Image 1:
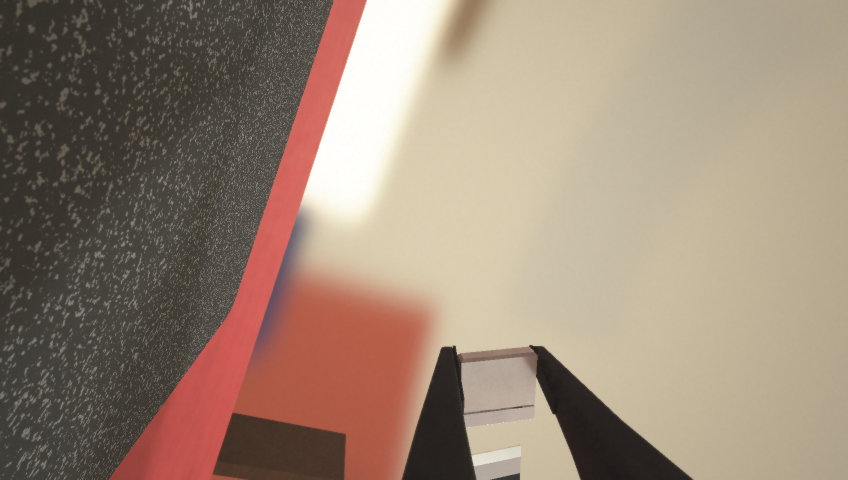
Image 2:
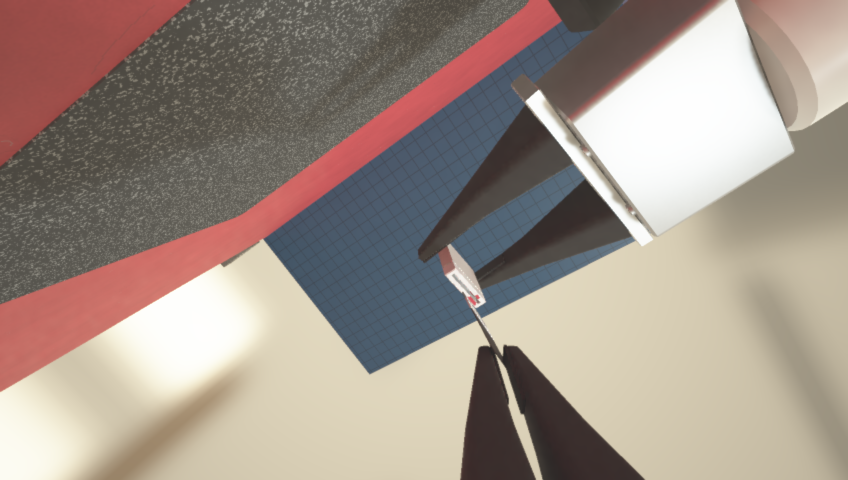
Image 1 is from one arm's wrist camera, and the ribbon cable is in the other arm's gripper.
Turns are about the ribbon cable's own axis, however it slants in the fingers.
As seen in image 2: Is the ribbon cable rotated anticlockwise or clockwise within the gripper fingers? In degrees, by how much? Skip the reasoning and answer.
30.1° anticlockwise
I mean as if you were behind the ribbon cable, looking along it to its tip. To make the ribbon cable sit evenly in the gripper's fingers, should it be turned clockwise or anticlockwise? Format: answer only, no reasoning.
Clockwise
